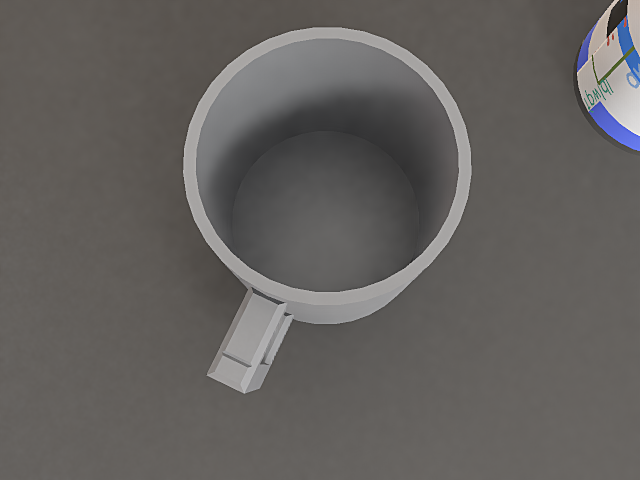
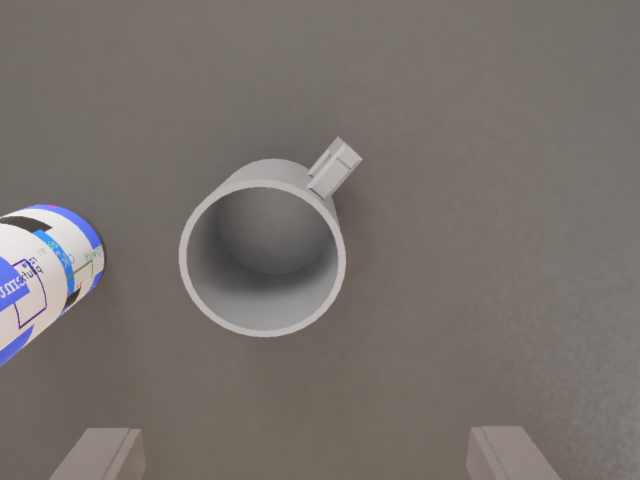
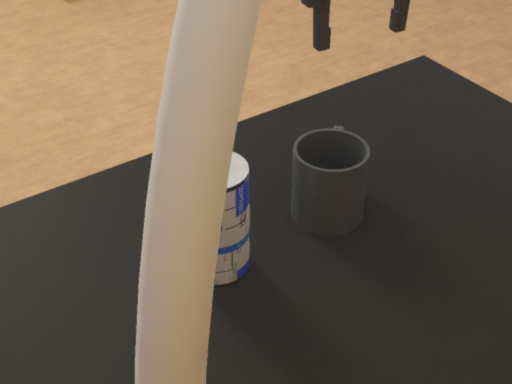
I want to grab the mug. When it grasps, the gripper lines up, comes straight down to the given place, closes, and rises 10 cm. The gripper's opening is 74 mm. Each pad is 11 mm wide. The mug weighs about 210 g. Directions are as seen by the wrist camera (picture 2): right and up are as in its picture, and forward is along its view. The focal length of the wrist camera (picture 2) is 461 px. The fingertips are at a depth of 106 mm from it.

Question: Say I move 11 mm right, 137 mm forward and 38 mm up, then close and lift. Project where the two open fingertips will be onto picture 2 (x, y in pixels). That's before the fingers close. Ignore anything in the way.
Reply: (265, 258) and (405, 258)

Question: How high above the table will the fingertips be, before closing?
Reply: 66 mm

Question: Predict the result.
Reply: It's held firmly, and lifts cleanly.
